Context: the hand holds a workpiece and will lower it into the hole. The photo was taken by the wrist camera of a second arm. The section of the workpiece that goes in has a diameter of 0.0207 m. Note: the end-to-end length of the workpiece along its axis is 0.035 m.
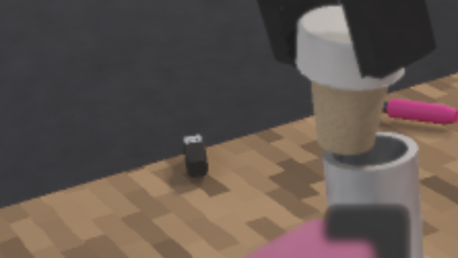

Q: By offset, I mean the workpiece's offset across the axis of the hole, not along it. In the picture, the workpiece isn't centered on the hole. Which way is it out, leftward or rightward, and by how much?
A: Leftward, 7 mm
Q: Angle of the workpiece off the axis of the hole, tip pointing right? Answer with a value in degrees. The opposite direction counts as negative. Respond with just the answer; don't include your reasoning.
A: -8
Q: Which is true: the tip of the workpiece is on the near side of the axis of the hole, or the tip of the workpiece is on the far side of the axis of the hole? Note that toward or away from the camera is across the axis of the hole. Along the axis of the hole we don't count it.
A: Far side
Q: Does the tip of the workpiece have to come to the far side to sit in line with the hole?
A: No
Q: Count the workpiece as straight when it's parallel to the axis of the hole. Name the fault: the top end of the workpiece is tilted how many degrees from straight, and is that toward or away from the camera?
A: 5 degrees toward the camera
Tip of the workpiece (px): [345, 140]
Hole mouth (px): [370, 150]
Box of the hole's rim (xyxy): [332, 135, 408, 166]
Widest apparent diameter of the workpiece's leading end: 57 px
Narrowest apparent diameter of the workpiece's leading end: 27 px
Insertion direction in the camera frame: [0.03, 0.92, 0.39]
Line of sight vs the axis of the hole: 66°
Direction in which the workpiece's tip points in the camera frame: [-0.11, 0.88, 0.45]
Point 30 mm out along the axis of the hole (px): [362, 47]
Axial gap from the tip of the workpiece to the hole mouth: 3 mm
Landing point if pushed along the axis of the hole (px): [346, 149]
